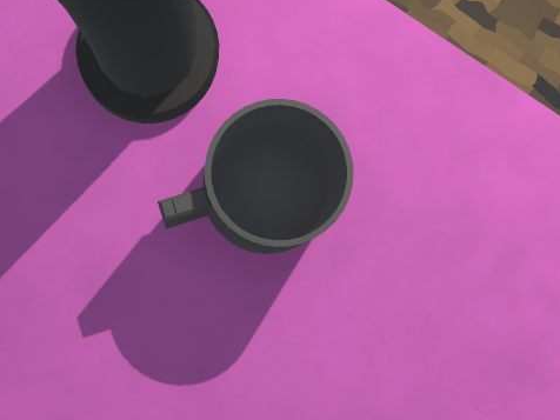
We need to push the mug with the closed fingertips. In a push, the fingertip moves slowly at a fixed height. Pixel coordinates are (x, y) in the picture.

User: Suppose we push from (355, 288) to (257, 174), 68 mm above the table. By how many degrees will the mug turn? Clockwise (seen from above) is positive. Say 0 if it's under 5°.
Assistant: 0
